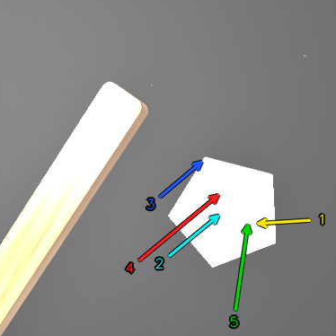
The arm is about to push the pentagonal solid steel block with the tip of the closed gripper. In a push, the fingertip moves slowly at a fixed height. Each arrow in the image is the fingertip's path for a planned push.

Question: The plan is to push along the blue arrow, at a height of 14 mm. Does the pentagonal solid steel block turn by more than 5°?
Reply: Yes.

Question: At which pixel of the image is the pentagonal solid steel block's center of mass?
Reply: (226, 210)

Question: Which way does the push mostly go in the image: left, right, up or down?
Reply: right
